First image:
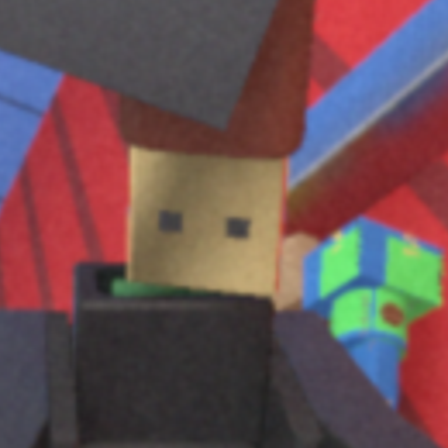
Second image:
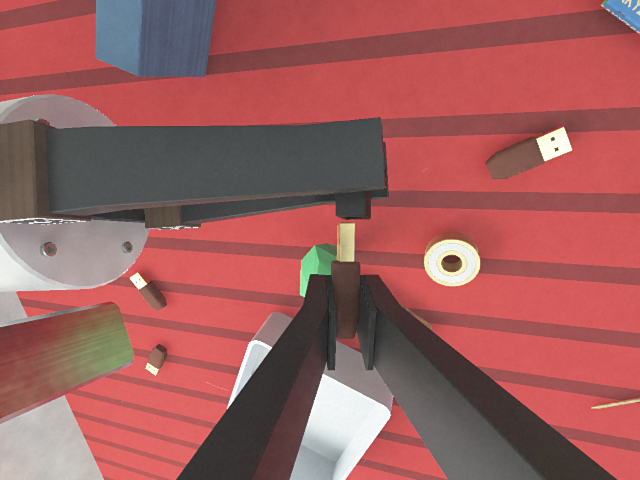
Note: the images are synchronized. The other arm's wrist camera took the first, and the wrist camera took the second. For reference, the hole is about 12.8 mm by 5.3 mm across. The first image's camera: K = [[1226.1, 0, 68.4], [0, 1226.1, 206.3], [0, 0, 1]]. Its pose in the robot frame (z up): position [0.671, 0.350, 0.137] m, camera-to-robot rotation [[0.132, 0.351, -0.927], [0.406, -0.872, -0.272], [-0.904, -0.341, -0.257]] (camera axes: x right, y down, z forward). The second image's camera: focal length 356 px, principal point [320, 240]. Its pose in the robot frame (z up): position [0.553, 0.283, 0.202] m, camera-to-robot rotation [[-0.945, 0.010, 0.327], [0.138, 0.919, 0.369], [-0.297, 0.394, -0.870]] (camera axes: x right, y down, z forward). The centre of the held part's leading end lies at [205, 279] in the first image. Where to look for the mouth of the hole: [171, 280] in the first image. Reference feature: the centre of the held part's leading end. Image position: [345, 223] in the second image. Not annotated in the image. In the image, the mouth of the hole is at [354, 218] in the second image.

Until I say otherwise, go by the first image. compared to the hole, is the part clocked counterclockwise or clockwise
clockwise
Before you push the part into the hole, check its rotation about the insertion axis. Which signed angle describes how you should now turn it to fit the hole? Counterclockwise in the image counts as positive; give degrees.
+15°
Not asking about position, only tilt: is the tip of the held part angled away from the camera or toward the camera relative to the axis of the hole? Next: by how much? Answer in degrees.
0 degrees
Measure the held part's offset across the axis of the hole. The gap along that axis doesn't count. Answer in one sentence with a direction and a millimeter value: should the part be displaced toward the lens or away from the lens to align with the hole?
It should be displaced 2.7 mm away from the lens.
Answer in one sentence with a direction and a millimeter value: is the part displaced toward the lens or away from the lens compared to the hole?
It is displaced 2.7 mm toward the lens.
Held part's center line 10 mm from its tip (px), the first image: [210, 163]
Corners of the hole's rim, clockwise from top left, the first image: [94, 267], [241, 268], [251, 294], [97, 293]
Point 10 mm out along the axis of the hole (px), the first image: [177, 169]
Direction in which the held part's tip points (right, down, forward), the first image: [0.00, 0.93, 0.37]
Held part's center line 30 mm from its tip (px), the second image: [344, 317]
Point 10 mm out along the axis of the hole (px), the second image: [354, 250]
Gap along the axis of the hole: 1.6 mm
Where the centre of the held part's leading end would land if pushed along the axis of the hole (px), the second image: [345, 218]
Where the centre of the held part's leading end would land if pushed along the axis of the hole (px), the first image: [203, 296]
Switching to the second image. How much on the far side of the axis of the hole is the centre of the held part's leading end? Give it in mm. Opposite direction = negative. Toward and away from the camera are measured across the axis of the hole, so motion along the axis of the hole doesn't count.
2.8
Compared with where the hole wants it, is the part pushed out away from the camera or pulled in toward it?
Pushed out
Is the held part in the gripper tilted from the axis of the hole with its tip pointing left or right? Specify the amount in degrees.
0 degrees
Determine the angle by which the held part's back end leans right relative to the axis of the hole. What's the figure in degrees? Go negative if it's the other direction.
0
